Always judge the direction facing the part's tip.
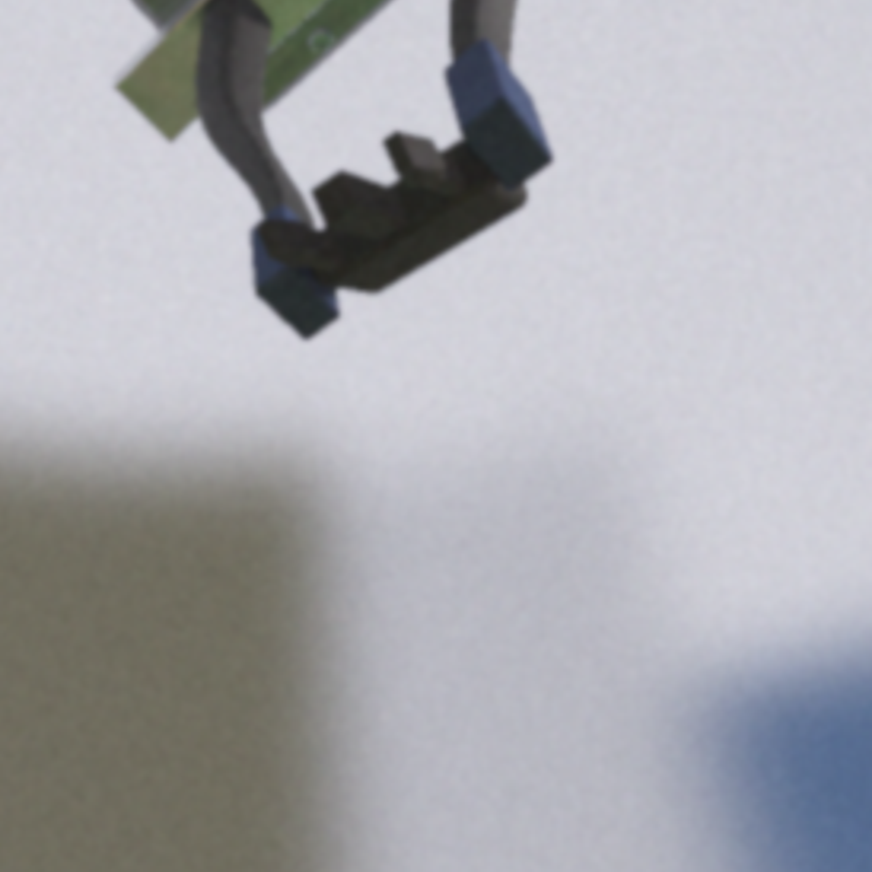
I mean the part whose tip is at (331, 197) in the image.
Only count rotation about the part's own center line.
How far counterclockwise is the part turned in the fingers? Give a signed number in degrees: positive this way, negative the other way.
-6
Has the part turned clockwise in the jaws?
Yes
